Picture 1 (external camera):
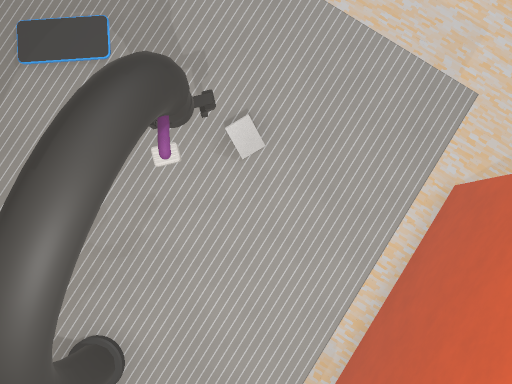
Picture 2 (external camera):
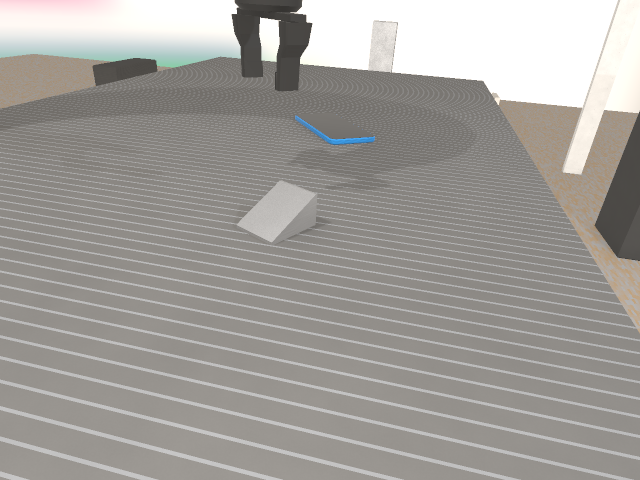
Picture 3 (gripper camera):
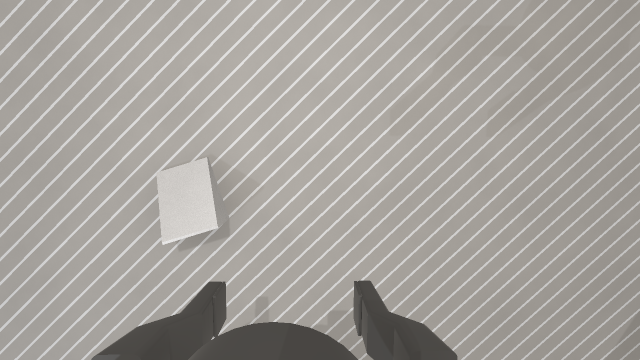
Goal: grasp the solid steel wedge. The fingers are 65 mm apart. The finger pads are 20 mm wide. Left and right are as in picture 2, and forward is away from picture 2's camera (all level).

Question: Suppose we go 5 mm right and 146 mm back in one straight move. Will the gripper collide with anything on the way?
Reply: No.
